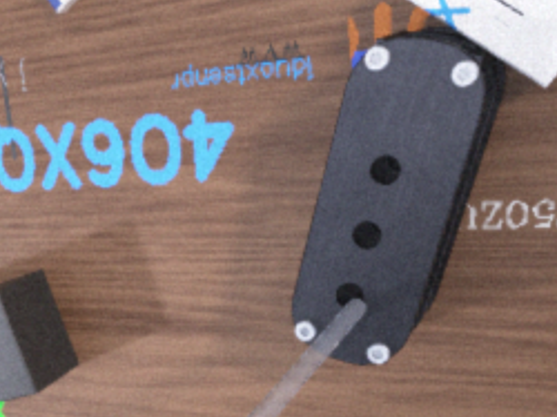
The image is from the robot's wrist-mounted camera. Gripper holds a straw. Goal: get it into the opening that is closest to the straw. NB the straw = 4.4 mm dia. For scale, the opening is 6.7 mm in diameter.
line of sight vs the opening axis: 22 deg

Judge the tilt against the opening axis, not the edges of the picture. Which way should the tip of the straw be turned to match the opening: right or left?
Left

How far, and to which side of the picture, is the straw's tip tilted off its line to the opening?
6° to the right
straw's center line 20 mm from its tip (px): [323, 345]

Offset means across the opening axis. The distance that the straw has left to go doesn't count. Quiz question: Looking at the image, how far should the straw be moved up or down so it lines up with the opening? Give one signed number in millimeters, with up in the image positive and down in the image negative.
+2.1 mm
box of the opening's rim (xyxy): [335, 282, 363, 309]

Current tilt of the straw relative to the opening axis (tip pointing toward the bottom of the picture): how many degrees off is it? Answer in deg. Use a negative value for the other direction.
-11

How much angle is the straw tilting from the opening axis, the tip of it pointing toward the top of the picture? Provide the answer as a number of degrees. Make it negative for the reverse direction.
+11
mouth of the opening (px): [349, 296]

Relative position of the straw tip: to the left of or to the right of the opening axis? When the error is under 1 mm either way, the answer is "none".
right

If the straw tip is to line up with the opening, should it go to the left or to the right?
left
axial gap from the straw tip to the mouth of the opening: 0.6 mm
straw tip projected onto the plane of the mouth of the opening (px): [358, 305]
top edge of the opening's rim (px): [351, 282]
